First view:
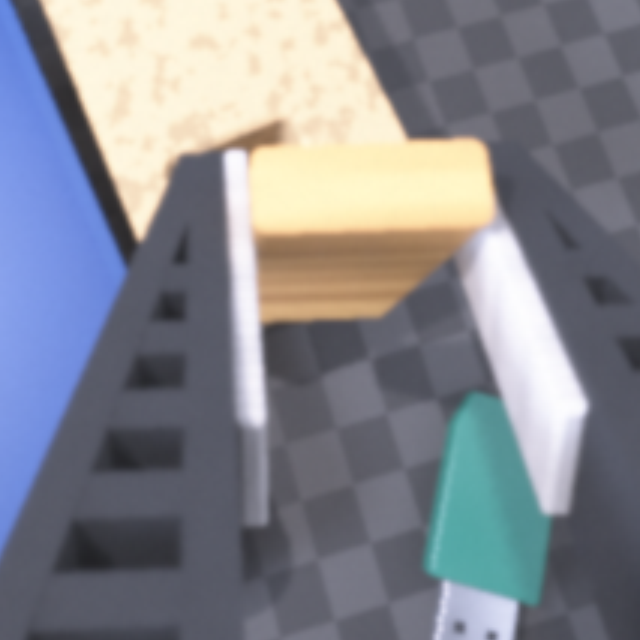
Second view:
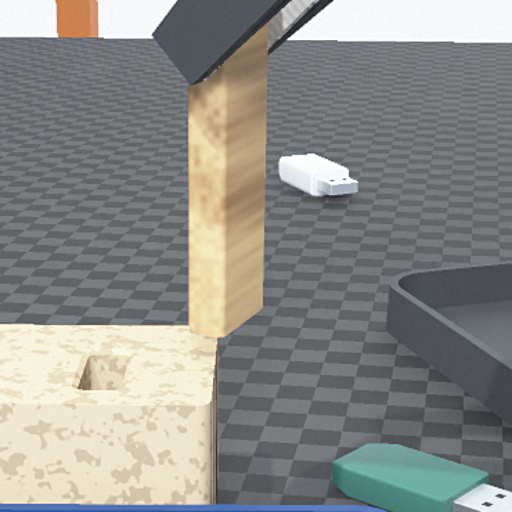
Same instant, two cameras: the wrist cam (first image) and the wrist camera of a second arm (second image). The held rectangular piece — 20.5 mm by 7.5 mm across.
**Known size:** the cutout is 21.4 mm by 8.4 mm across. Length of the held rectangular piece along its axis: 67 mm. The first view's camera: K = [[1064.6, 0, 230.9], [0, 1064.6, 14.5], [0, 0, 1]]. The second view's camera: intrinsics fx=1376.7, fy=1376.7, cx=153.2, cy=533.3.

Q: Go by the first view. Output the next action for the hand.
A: Twist the held rectangular piece 22° counterclockwise, as seen from its back end. Move the held rectangular piece 10.8 mm left and 21.6 mm up in the image. Then slide it straight in.
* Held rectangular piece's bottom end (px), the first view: [313, 292]
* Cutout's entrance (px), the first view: [238, 162]
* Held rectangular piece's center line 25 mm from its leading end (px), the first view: [328, 264]
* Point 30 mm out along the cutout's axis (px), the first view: [239, 106]
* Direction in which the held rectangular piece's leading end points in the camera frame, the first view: [0.00, 0.38, 0.93]
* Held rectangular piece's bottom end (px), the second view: [226, 319]
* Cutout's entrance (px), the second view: [103, 368]
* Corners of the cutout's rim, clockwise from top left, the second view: [88, 350], [129, 350], [119, 388], [75, 387]
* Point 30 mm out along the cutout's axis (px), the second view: [98, 217]
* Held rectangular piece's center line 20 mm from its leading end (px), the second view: [227, 216]
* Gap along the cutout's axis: 9.9 mm
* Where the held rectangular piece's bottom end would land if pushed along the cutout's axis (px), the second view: [226, 367]
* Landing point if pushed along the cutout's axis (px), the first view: [308, 301]
